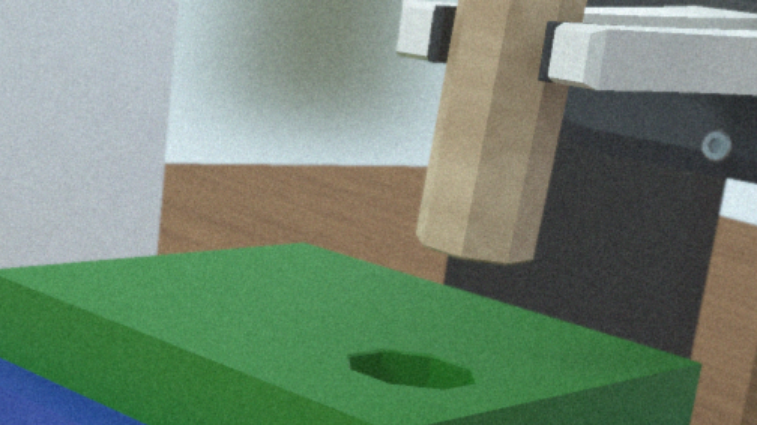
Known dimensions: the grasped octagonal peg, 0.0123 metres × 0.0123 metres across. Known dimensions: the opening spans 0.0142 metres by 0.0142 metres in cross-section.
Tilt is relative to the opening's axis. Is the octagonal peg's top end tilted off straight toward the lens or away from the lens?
Toward the lens, 2 degrees.
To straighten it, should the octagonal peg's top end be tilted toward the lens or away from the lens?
Away from the lens, 2 degrees.
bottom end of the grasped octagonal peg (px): (473, 249)
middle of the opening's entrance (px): (412, 368)
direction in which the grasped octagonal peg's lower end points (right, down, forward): [-0.15, 0.93, 0.34]
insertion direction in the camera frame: [-0.11, 0.95, 0.31]
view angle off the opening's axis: 75 deg
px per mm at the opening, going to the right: 8.8
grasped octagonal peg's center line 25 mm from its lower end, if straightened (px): (508, 16)
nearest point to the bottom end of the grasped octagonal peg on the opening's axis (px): (430, 242)
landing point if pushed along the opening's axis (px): (453, 375)
